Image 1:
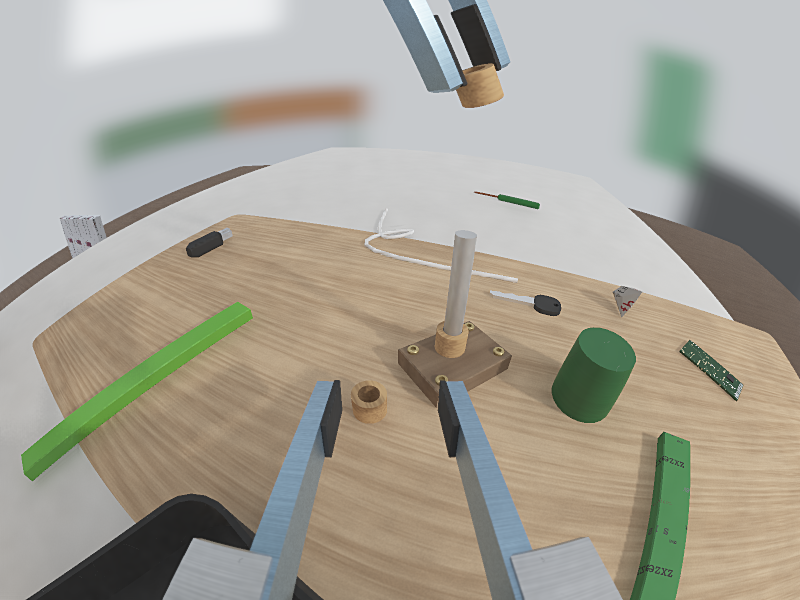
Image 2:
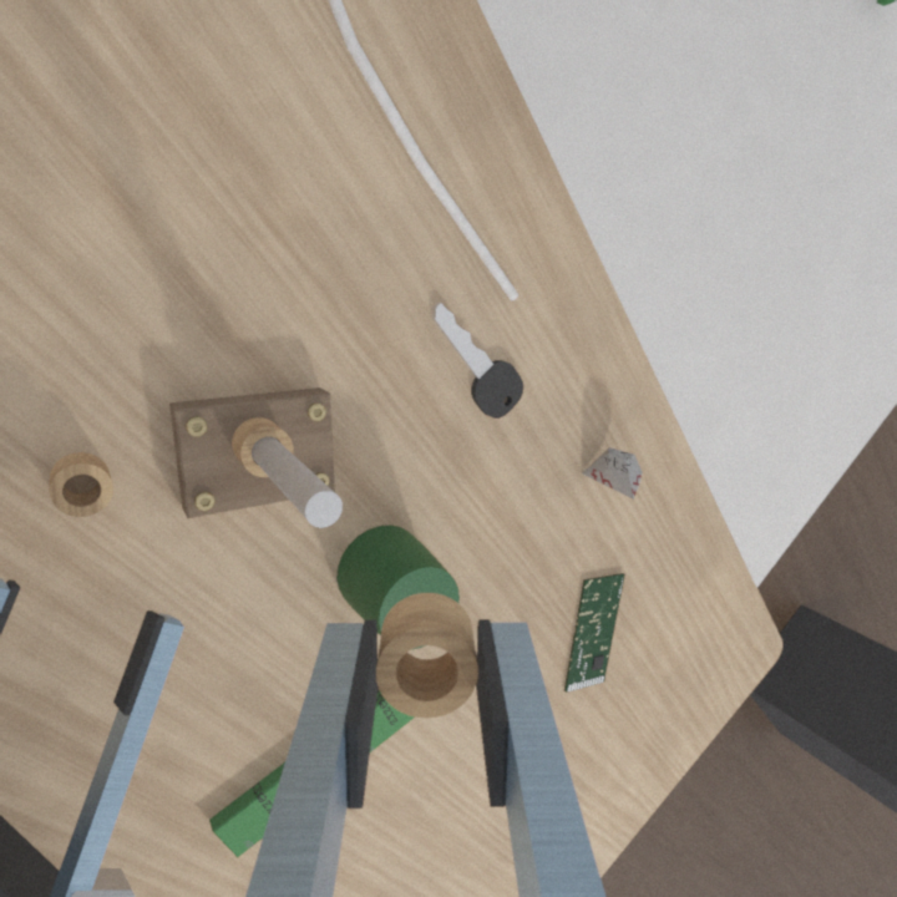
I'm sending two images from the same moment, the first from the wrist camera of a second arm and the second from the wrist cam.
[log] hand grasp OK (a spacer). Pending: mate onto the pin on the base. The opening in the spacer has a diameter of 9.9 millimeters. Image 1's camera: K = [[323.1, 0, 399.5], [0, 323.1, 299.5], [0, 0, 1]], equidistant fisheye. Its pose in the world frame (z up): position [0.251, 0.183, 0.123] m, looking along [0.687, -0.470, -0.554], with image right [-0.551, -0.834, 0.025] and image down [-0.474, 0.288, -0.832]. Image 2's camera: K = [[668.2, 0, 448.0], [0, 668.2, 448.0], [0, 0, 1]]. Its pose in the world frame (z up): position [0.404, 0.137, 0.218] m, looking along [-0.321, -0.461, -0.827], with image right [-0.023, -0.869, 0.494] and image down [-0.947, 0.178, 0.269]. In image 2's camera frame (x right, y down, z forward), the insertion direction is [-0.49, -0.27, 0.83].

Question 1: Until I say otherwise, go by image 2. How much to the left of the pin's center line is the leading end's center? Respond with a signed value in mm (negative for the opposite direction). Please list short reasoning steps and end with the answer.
Leading end at [427, 634], pin at [324, 509]
Gap along the axis ≈ 54.8 mm
Pushed straight on, it lands at [321, 521]
Its miss has a component of 3.2 px left
Scale that way ≈ 4.04 px/mm
Offset = 3.2 / 4.04 = 0.8 mm
=> 0.8
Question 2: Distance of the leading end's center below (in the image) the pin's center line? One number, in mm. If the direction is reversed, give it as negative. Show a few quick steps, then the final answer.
Leading end at [427, 634], pin at [324, 509]
Gap along the axis ≈ 54.8 mm
Pushed straight on, it lands at [321, 521]
Its miss has a component of 11.4 px toward the bottom of the picture
Scale that way ≈ 3.81 px/mm
Offset = 11.4 / 3.81 = 3.0 mm
=> 3.0
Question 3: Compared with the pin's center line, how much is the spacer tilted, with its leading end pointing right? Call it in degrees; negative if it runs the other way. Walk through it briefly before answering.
Leading end at [427, 634]
10 mm back along its center line: [427, 666]
If it were straight, that would be at [456, 664]
The difference has a component of 26.9 px left
At about 5.74 px/mm, that's 26.9 / 5.74 = 4.7 mm
Its tail end leans asin(4.7 / 10) = 28° that way, so its leading end points right
=> 28
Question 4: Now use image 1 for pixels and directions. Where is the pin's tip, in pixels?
[466, 234]
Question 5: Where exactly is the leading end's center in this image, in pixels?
[483, 100]
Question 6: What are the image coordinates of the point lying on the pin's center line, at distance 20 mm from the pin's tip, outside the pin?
[471, 187]
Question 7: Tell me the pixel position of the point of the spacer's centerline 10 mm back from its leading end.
[473, 75]
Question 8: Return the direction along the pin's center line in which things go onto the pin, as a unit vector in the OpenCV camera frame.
[-0.03, 0.83, 0.55]
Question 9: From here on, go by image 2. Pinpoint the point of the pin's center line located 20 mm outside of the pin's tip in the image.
[355, 541]
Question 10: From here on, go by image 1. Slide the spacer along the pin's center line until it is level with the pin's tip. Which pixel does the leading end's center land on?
[469, 237]
